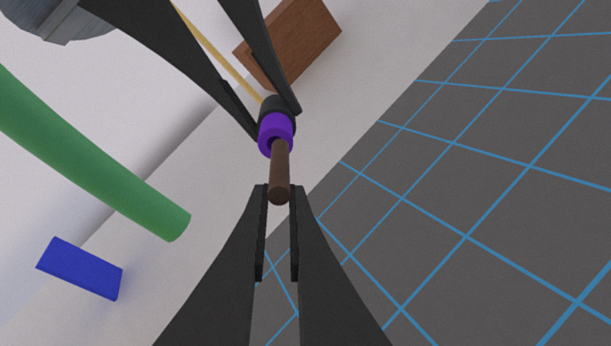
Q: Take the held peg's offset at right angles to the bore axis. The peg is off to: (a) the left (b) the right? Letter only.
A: b

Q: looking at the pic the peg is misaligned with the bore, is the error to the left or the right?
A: to the right
